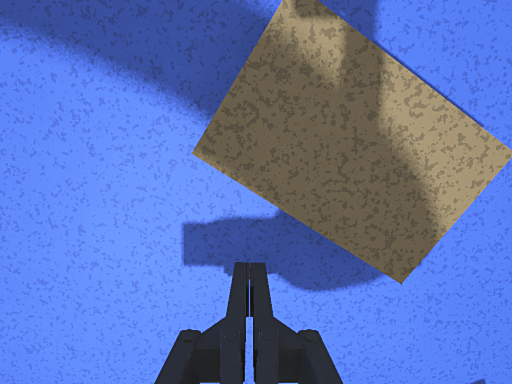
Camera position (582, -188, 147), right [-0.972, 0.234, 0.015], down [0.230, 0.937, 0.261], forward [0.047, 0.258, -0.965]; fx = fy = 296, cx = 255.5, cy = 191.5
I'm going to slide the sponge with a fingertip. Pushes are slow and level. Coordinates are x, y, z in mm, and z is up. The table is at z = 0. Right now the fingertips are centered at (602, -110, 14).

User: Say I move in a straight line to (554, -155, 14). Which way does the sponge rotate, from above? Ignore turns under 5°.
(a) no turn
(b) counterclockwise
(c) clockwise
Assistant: a
